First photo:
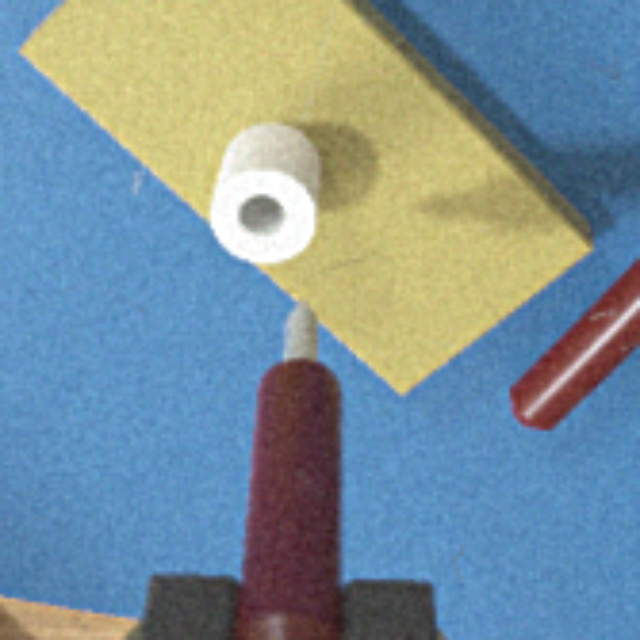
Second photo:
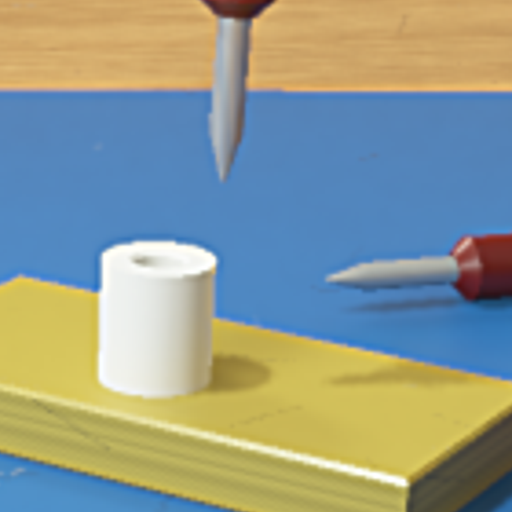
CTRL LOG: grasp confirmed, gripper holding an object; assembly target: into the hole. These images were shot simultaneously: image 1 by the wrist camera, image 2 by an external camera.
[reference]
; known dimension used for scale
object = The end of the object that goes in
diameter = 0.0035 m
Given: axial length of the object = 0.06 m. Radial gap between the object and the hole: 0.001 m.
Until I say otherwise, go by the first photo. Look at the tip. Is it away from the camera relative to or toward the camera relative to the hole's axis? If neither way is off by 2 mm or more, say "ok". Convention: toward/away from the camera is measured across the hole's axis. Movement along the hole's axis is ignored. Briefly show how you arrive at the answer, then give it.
The first photo: tip at [303, 301], hole at [263, 217]
The second photo: tip at [223, 181], hole at [158, 259]
Let g be the gap along the axis, d the offset away from the first photo's camera, and s the offset to the right in the first photo
s ≈ 5.9 mm
In the first photo it looks 8.3 mm out along the axis: 0.47 g + 0.88 d - 0.03 s = 8.3
In the second photo it looks 8.3 mm out along the axis: 0.96 g - 0.29 d + 0.03 s = 8.3
Solving: g = 9.8 mm, d = 4.4 mm
=> away

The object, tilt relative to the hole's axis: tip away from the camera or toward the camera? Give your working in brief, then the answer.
If it were straight, the object would be seen about 31° from end-on
It's seen about 28° from end-on
Its tail end leans 31 - 28 = 3° toward the camera, so its tip points away from the camera
=> away
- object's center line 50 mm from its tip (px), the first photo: [291, 589]
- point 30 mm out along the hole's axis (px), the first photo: [236, 358]
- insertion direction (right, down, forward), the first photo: [0.11, -0.45, 0.89]
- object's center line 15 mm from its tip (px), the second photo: [233, 40]
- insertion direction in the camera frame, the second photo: [-0.05, 0.97, 0.23]
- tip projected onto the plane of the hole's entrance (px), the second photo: [219, 271]
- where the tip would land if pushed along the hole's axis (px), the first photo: [308, 258]
